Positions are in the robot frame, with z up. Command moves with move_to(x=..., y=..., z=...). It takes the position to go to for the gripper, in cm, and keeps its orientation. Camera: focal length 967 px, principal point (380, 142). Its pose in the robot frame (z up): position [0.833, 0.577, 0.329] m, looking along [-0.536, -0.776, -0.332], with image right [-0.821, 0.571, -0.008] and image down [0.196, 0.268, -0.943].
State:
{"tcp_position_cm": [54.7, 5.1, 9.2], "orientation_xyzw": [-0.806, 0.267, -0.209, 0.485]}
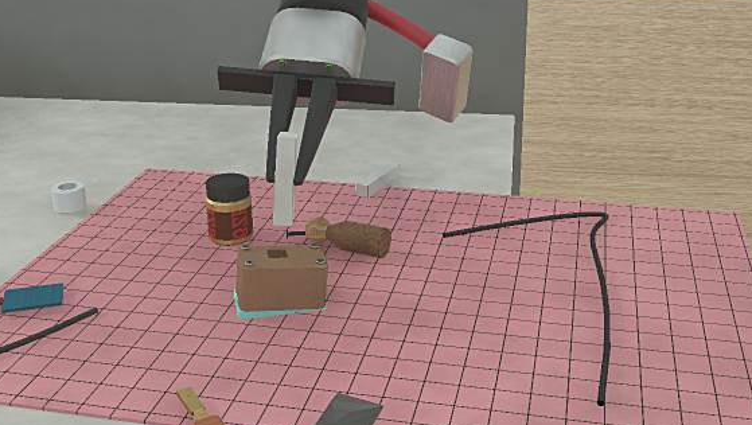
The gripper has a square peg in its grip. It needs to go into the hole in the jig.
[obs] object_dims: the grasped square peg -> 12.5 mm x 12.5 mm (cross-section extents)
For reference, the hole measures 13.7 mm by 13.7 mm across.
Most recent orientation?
[-0.806, 0.267, -0.209, 0.485]
